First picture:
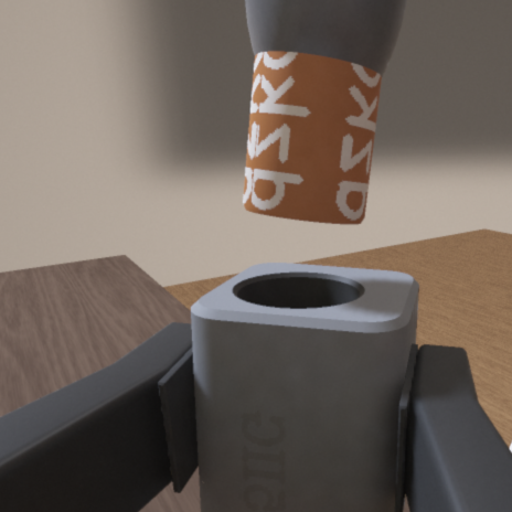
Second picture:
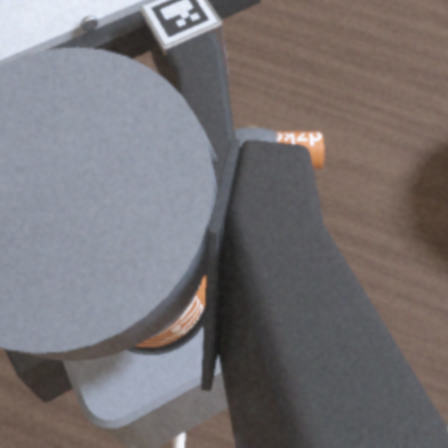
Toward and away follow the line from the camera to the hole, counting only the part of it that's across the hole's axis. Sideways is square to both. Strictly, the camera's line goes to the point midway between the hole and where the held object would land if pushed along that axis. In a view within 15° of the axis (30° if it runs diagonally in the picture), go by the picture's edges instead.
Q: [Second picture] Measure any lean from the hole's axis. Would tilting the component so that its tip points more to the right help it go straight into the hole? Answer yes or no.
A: no
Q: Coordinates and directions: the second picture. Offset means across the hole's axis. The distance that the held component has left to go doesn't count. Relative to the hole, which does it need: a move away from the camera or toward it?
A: away
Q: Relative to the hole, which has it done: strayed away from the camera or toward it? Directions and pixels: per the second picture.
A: toward
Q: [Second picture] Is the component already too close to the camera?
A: Yes
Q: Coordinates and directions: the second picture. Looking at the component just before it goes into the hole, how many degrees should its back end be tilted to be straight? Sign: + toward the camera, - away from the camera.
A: -6°
